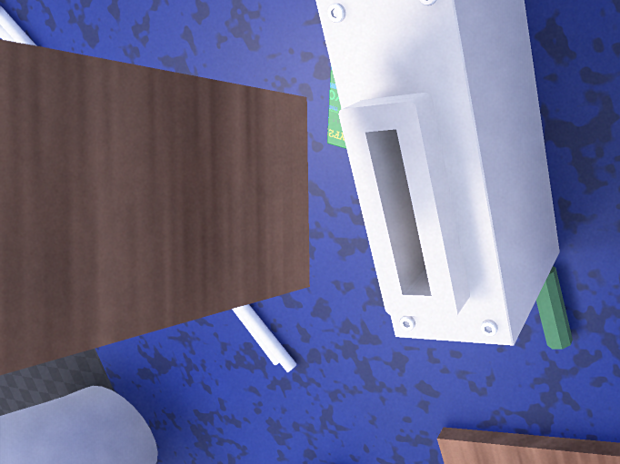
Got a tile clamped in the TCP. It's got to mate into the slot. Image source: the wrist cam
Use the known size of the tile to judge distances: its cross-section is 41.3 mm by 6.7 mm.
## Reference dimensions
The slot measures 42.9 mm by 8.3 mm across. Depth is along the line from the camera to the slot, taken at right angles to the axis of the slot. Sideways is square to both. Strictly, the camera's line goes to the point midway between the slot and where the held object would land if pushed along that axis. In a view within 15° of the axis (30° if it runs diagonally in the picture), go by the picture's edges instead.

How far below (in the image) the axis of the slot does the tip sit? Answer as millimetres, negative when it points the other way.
-18.6
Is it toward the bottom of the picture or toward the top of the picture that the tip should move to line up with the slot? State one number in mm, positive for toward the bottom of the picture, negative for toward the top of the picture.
18.6
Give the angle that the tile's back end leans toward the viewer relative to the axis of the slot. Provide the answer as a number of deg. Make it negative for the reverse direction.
11
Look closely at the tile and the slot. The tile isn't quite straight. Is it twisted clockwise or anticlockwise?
clockwise
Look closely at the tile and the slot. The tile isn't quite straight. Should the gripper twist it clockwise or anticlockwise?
anticlockwise
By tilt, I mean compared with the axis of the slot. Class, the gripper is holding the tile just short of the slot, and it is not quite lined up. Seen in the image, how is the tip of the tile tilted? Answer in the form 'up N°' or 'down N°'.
down 16°
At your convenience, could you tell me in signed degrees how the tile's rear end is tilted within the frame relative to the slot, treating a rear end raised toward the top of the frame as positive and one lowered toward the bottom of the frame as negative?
+16°
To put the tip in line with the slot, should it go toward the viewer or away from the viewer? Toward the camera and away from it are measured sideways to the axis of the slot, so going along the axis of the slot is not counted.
Toward
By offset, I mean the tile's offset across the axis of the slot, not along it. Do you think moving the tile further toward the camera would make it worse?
No
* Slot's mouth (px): (399, 216)
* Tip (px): (296, 192)
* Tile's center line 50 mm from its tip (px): (83, 201)
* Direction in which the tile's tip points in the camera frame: [0.41, -0.01, 0.91]
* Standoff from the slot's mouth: 17.1 mm
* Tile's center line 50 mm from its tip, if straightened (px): (100, 311)
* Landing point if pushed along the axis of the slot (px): (337, 167)
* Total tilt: 19 degrees
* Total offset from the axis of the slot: 19.5 mm
